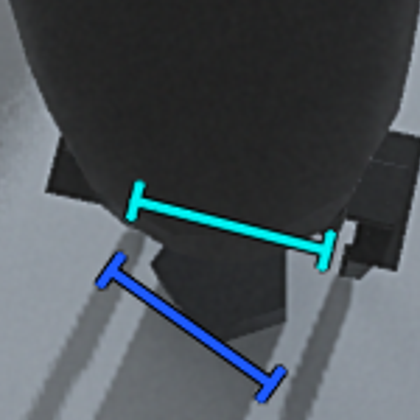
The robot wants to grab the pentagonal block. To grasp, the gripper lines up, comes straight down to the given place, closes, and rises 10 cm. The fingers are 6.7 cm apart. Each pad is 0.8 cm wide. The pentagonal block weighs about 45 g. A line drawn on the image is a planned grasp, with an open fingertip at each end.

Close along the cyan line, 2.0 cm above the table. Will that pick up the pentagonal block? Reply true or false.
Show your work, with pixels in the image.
Open fingertips: [135, 201] and [326, 250]
Way in: clear.
The fingers overlap it by 1.4 cm from their tips.
Width at the pads: 3.3 cm
Once gripped, the pads press on it about 20° from head-on.
Weight: about 45 g
Center of mass: [227, 272], 1.5 cm horizontally from the middle of where it's gripped
The pads can hold that.
Answer: true
